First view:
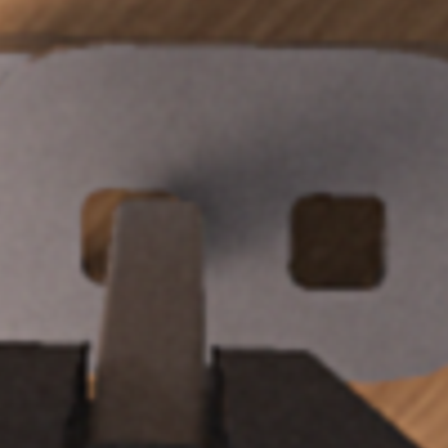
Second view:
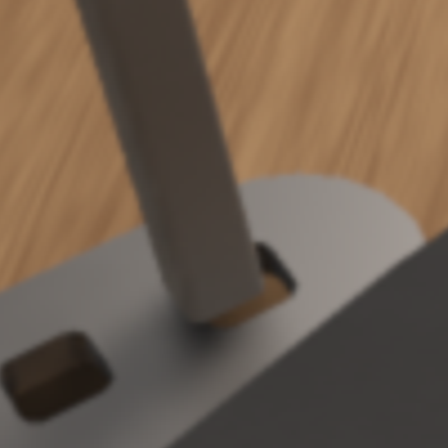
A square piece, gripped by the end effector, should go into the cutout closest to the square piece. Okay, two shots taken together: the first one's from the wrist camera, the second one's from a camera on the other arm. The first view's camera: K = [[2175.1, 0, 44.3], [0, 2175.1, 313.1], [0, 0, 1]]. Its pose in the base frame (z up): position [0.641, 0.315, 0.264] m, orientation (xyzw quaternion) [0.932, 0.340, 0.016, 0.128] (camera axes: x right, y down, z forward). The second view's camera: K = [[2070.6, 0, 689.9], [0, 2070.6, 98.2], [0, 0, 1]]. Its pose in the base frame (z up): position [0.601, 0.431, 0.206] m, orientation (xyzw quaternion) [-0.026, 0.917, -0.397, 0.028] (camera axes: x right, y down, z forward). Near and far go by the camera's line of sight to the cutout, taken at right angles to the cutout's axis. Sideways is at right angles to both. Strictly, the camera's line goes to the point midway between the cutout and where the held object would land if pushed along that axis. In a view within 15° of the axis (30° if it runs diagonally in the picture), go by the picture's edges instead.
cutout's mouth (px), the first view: (130, 238)
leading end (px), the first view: (157, 242)
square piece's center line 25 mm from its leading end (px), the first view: (154, 306)
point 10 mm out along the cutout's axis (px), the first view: (128, 258)
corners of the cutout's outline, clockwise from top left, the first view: (81, 188), (181, 190), (178, 287), (80, 285)
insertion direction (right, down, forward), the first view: [0.06, -0.25, 0.97]
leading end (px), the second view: (213, 284)
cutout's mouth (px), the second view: (241, 284)
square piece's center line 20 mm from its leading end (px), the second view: (177, 158)
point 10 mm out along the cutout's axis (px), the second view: (225, 226)
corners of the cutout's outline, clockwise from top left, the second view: (177, 277), (262, 235), (305, 291), (218, 335)
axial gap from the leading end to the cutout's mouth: 2.1 mm
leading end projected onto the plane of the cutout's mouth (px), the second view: (217, 296)
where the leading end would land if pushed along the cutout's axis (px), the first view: (158, 238)
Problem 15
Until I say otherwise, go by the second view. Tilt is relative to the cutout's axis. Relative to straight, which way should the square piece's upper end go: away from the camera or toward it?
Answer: Its upper end should go toward the camera.
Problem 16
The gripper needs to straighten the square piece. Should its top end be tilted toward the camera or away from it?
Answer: toward
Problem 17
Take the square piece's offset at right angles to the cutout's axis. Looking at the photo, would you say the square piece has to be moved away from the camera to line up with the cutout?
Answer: Yes
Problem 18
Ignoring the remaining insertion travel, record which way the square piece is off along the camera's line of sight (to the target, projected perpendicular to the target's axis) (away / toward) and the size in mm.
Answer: Toward, 0.8 mm
